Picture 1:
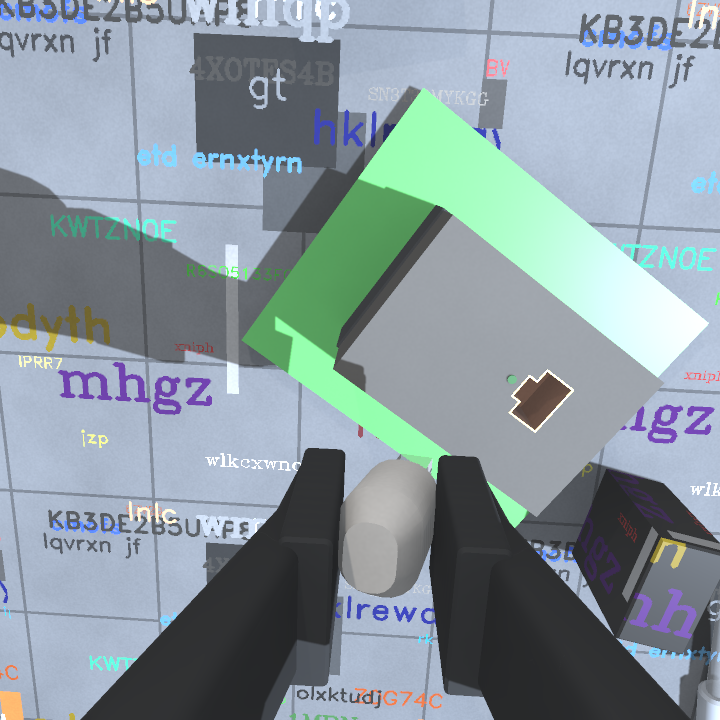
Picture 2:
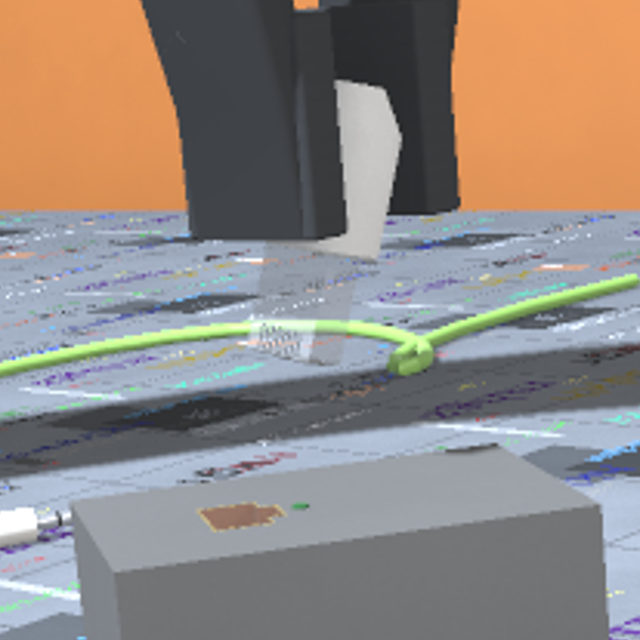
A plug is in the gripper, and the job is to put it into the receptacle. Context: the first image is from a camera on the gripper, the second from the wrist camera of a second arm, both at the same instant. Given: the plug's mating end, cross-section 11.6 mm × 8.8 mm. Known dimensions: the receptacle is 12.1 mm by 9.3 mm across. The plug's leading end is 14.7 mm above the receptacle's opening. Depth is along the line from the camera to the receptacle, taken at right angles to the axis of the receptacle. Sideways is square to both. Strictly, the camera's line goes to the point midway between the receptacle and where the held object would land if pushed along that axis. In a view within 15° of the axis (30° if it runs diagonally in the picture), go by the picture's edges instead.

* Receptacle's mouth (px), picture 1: (541, 401)
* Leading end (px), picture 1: (414, 482)
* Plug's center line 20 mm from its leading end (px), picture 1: (394, 516)
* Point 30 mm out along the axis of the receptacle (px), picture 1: (583, 459)
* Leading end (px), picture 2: (292, 357)
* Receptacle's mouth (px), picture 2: (234, 516)
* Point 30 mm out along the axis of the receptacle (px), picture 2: (211, 282)
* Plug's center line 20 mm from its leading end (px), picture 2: (320, 213)
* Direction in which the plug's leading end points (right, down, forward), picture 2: [-0.18, 0.97, 0.16]
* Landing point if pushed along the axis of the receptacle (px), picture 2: (302, 461)
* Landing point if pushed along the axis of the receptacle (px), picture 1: (411, 452)
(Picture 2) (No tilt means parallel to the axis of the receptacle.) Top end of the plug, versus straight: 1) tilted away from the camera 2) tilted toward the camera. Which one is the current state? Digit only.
1
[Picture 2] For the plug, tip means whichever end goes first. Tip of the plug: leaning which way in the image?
Left
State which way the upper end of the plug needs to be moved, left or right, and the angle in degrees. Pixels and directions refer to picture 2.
Left, 15.9 degrees
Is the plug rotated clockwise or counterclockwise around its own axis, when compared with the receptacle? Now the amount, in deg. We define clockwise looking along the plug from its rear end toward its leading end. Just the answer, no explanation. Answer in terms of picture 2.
34.5 degrees counterclockwise
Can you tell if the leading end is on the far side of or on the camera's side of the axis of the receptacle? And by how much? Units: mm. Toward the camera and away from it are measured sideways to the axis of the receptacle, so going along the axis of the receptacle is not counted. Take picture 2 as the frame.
29.8 mm to the far side
